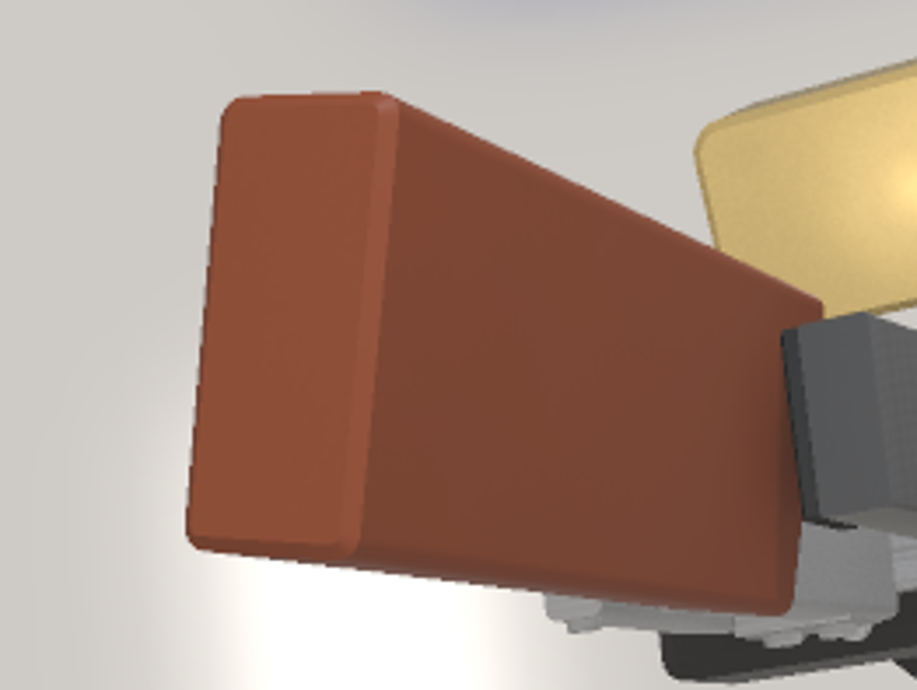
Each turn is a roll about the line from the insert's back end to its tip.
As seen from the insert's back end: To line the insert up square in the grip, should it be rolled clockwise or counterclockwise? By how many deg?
clockwise, 14°

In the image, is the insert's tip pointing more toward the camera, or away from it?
toward

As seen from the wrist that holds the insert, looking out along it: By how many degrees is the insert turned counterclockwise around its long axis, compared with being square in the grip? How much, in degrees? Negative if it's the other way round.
14

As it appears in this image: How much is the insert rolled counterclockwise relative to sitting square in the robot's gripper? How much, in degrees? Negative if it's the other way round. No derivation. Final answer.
-14

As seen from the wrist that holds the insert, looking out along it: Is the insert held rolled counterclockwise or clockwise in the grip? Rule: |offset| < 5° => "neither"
counterclockwise
